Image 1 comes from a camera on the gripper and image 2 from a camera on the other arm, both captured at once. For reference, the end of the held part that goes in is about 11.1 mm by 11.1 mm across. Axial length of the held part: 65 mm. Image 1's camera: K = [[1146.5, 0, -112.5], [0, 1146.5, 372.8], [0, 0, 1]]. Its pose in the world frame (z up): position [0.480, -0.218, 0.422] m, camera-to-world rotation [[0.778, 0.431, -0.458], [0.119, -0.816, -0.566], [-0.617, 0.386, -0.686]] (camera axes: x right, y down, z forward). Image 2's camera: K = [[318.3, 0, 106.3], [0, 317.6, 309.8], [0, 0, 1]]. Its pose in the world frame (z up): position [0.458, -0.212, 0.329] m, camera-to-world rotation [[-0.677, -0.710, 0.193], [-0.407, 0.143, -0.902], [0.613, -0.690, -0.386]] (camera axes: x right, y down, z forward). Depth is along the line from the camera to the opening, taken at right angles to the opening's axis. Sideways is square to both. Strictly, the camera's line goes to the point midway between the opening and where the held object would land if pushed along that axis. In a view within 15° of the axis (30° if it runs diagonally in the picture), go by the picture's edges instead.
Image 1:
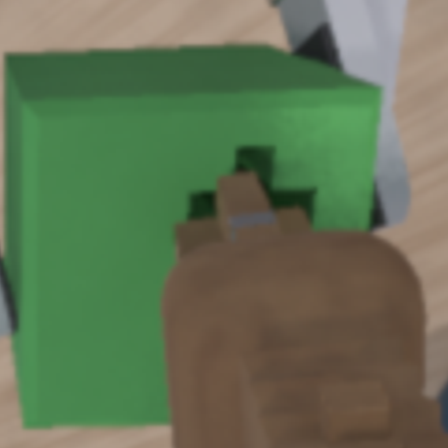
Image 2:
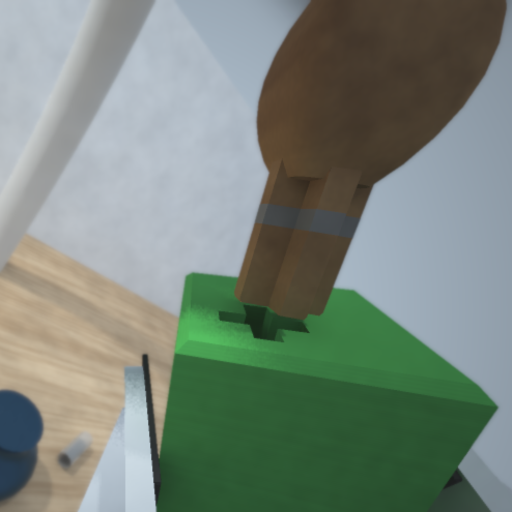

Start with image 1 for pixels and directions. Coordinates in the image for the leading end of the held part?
x=236, y=231

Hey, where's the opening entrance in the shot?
x=251, y=208

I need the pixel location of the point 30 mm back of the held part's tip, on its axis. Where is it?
x=296, y=392

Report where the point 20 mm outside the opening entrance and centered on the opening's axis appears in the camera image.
x=315, y=270

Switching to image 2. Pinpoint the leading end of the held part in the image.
x=275, y=305

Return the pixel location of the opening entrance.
x=261, y=321

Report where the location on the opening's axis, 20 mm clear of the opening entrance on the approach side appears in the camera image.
x=302, y=165

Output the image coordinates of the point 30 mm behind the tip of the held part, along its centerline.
x=362, y=52

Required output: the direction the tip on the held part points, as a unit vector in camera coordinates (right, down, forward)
[-0.15, 0.94, 0.32]

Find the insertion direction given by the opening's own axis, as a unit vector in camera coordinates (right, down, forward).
[-0.04, 0.91, 0.41]

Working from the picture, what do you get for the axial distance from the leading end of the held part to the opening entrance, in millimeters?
2 mm

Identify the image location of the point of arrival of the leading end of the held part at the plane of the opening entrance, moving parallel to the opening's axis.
x=271, y=318

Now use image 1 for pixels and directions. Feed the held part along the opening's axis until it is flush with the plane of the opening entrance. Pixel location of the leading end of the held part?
x=231, y=225

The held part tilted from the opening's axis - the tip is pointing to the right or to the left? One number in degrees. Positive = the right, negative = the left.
+5

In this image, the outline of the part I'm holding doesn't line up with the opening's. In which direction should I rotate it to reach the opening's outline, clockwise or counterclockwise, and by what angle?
Clockwise, 7°.

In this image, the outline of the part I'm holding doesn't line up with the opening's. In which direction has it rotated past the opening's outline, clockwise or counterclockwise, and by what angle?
Counterclockwise, 7°.

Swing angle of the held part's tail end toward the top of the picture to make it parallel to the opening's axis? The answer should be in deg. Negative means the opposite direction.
+7

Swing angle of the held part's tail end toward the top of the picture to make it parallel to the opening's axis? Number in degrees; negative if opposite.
+7

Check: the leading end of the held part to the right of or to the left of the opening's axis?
left

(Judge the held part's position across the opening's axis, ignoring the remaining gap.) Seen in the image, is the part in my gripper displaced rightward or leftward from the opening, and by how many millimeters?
Leftward, 2 mm

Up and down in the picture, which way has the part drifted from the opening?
Down

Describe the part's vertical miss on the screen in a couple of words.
Too far down
